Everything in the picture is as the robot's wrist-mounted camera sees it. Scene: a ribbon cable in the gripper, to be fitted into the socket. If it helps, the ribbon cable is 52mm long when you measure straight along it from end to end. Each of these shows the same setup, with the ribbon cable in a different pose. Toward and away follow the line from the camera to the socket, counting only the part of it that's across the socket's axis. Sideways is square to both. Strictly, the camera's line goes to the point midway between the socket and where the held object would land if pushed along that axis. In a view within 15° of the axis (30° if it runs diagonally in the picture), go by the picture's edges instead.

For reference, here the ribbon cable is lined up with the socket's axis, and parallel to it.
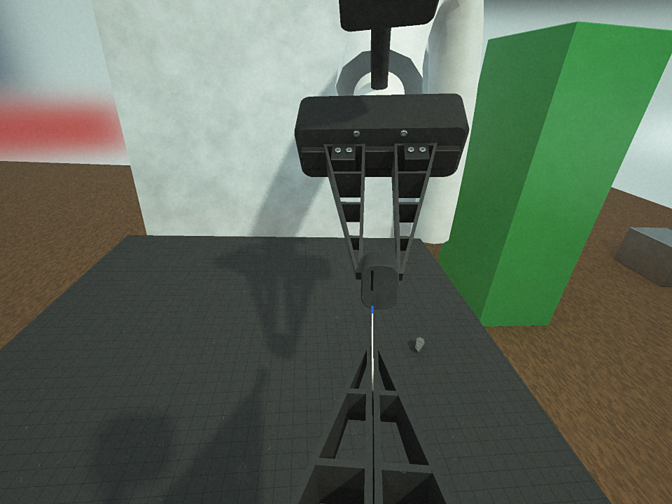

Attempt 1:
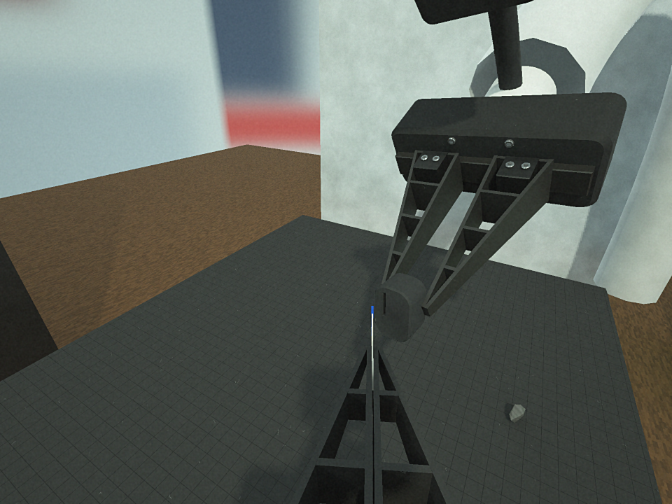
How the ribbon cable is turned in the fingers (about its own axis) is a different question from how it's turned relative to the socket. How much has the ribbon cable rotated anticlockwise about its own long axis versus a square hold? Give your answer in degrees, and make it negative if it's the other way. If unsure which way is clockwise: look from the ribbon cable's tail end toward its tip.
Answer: 0
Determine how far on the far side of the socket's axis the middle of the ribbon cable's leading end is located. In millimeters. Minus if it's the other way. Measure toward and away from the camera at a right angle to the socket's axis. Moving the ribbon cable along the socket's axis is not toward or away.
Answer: 1.8
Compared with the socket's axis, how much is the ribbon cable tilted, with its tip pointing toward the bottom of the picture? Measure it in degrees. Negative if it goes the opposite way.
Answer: -28
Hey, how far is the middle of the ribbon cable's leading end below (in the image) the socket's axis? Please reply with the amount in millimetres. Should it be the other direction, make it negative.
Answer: -1.1
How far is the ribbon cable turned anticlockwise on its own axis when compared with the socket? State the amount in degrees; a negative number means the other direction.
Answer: -2
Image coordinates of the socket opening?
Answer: (383, 304)

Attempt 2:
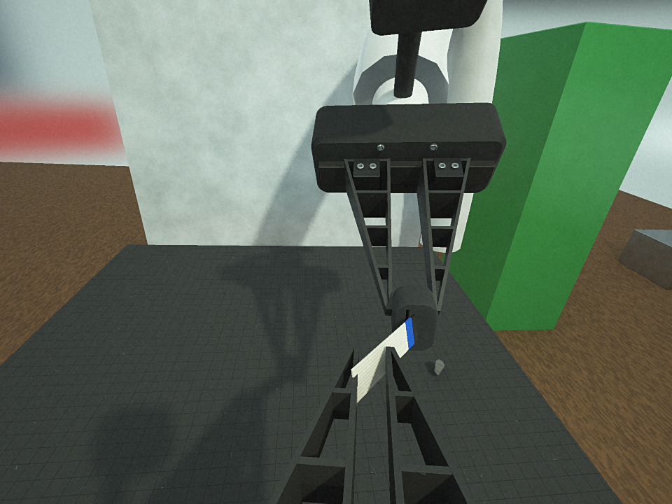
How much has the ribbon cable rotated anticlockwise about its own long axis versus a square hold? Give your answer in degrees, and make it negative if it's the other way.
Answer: 10
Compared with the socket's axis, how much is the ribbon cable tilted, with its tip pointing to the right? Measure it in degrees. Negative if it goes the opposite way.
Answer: 29
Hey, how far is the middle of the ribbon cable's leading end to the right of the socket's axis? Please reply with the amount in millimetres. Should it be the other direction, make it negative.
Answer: 3.8
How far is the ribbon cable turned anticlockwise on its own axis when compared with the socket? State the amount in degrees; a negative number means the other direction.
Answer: 13
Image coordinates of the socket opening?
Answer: (406, 321)

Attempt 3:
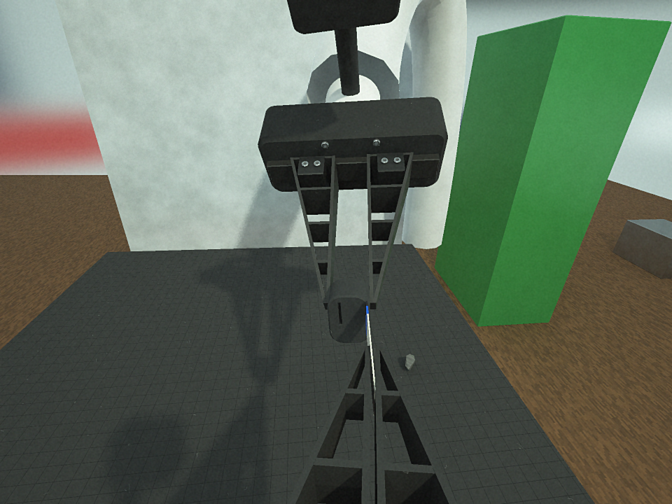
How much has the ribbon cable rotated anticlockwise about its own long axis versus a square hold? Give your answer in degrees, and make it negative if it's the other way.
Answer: 0
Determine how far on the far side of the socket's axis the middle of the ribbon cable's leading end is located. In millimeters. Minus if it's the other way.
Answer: -3.0
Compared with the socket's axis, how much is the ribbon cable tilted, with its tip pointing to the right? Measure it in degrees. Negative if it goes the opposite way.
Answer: -3
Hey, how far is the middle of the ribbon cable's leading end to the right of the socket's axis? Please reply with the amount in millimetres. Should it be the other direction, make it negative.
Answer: 13.0
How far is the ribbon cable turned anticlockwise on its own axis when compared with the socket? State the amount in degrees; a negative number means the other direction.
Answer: -2
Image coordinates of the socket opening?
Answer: (339, 314)

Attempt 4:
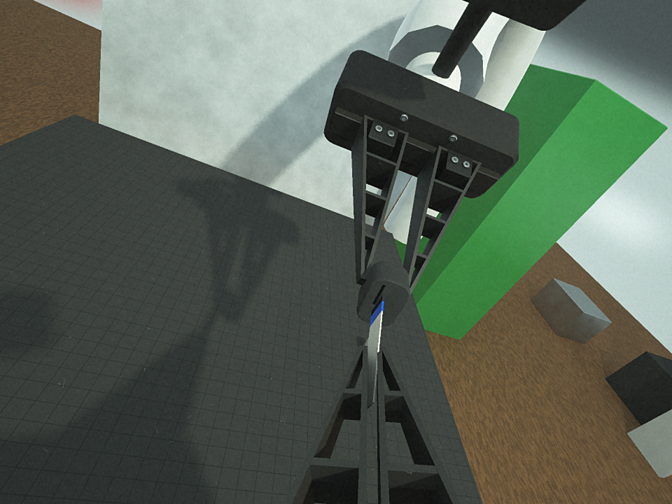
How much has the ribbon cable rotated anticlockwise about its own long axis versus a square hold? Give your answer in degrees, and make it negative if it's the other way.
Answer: -22
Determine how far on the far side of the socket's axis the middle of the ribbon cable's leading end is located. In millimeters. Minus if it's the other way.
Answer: 0.2
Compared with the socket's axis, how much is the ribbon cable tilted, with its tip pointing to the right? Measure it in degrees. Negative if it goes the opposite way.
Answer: 3
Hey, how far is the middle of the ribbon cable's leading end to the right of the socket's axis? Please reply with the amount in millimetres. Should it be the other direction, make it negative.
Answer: -0.1
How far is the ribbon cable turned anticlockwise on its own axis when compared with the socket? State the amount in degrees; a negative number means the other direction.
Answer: -1
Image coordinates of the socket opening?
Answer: (378, 295)

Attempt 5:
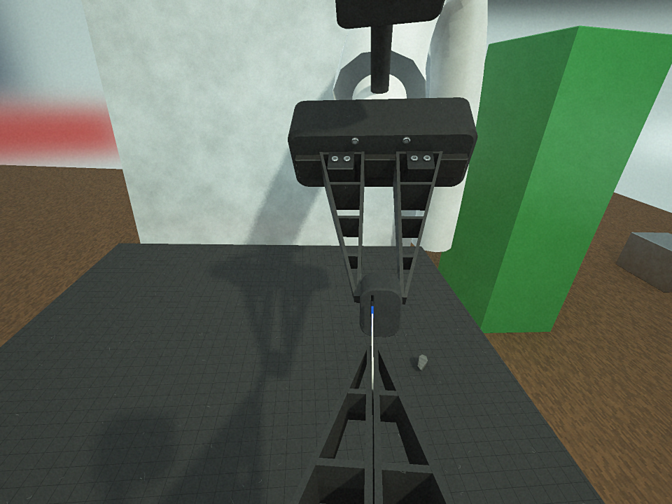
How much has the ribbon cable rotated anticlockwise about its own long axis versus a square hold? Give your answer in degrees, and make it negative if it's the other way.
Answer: 0
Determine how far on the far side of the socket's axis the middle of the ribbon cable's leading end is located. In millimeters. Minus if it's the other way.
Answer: 0.0
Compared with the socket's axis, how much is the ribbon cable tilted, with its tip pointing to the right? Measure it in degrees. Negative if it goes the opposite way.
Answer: 0
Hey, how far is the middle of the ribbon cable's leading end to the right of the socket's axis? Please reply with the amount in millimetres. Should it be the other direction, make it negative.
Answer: 0.1
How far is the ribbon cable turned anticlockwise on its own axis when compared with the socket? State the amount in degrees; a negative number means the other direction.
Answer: 0
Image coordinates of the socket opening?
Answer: (371, 306)

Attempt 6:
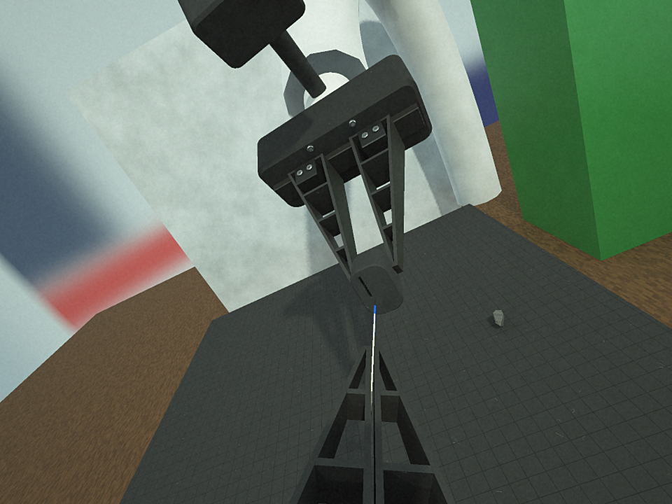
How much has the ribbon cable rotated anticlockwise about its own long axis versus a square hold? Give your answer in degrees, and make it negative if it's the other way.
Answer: 0
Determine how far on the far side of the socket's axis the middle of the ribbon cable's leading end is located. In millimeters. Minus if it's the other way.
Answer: 5.4
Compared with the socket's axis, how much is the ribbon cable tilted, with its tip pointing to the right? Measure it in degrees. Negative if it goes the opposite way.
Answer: 1
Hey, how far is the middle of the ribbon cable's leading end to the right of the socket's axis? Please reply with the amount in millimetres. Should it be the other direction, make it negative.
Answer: 5.2
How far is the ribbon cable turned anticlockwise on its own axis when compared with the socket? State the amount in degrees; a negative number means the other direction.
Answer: -29
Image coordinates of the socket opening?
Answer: (365, 287)

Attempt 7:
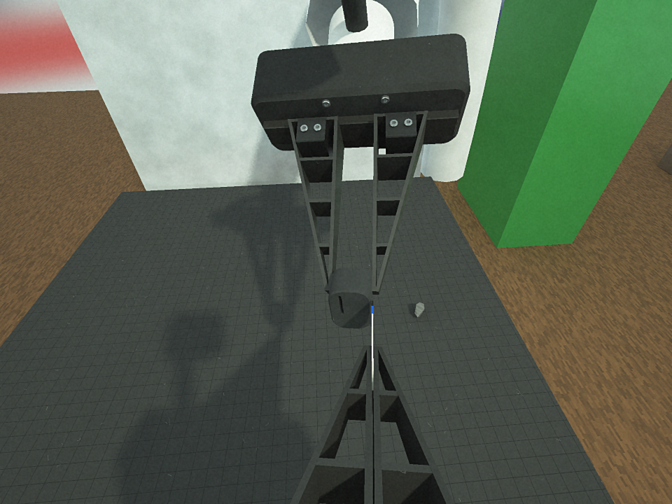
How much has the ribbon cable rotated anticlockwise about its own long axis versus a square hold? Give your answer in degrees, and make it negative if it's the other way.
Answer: 0
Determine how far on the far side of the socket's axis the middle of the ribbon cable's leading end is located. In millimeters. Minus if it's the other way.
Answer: 0.1
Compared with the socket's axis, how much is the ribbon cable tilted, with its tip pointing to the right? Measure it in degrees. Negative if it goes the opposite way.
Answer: -1
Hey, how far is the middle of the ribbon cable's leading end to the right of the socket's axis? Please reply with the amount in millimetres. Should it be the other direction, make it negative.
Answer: 15.5
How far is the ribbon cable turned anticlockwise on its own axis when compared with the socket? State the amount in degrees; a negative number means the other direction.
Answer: -3
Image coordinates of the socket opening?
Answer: (340, 305)
